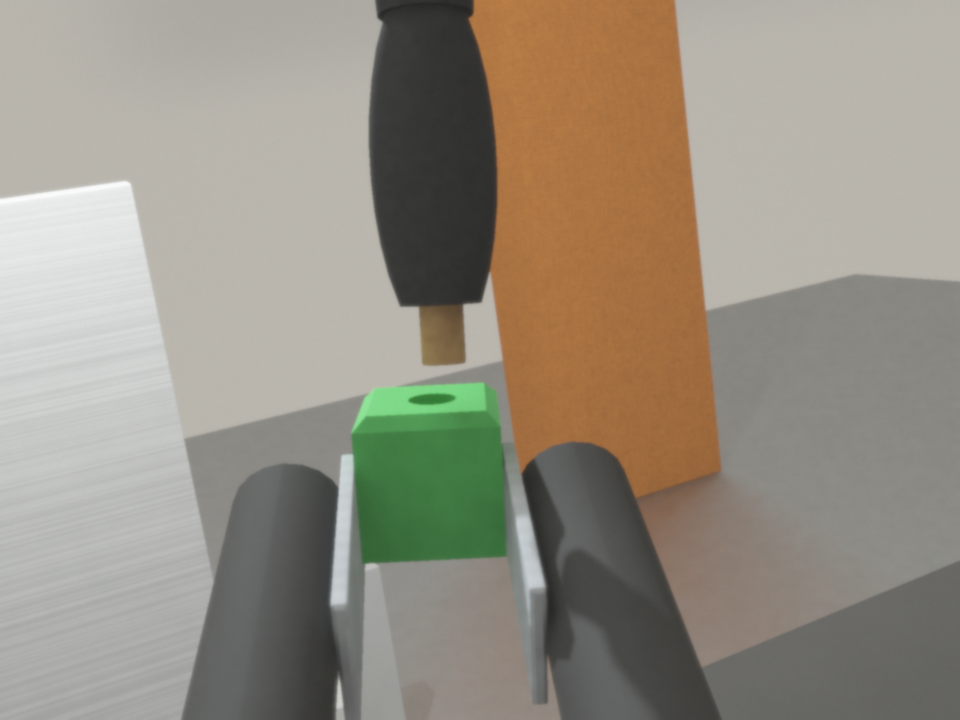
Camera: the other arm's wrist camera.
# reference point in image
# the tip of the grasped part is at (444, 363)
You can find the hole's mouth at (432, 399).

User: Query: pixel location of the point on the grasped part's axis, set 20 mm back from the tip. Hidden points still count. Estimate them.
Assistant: (434, 175)
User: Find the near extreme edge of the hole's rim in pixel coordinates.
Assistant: (432, 404)
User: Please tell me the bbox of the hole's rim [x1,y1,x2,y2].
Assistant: [407, 393, 456, 405]
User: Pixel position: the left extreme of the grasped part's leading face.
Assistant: (421, 365)
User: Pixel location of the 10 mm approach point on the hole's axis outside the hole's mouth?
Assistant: (427, 310)
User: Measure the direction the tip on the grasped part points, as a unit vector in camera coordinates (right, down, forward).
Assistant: [0.05, 1.00, 0.08]
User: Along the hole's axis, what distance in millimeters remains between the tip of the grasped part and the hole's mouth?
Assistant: 4.7 mm
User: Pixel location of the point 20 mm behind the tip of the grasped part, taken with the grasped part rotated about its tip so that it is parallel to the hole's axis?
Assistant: (433, 174)
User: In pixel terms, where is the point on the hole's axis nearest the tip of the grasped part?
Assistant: (429, 357)
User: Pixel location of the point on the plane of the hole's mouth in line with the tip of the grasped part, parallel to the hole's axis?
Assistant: (446, 406)
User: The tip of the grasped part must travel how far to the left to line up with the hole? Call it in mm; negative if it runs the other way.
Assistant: 1.5
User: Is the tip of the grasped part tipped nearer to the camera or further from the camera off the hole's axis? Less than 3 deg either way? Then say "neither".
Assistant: nearer
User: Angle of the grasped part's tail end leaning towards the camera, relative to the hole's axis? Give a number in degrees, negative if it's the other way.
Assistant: -8
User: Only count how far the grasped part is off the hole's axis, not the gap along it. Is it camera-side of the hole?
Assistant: Yes.
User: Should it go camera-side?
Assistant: No.
